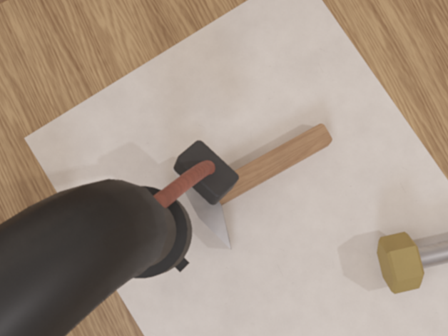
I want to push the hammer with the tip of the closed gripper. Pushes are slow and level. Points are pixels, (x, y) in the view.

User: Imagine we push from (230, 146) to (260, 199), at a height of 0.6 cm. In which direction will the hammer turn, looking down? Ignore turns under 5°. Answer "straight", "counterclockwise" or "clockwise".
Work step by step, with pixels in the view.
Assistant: In the view, it goes mostly down.
The center of mass is at (208, 195).
The push's line passes right of the center of mass.
Pushing down, right of the center of mass, turns it clockwise.
Answer: clockwise
